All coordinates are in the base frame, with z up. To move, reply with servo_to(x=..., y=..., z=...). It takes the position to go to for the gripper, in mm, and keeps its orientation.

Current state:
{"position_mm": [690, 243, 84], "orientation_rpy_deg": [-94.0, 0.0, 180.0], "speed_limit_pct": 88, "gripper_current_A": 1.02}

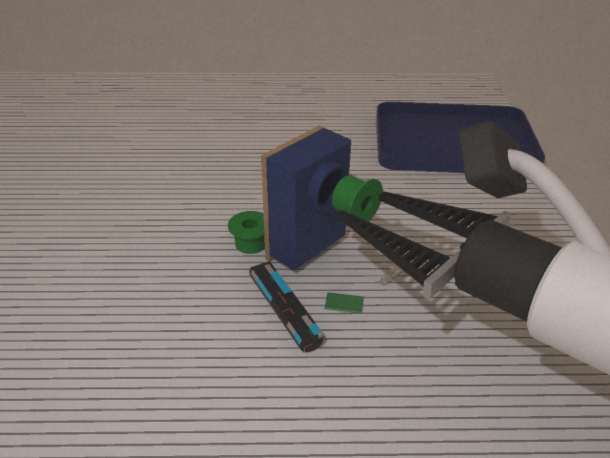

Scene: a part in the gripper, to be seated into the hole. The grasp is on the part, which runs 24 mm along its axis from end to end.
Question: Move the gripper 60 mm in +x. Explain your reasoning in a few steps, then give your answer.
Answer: Now at [690, 243, 84]
Move by [60, 0, 0]
x: 690 + 60 = 750
y: 243 + 0 = 243
z: 84 + 0 = 84
=> servo_to(x=750, y=243, z=84)
